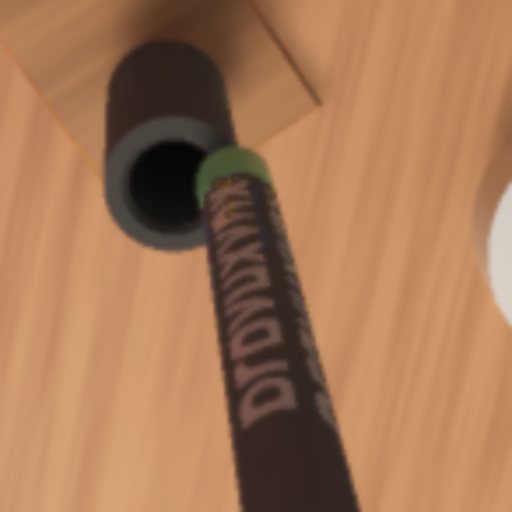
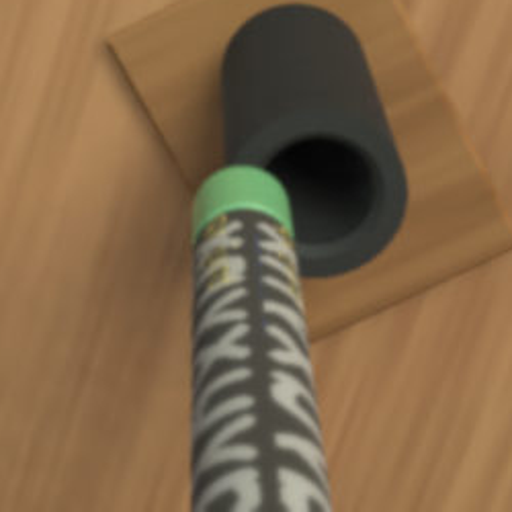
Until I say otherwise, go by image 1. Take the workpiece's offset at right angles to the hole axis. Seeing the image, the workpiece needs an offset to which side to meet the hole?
The left
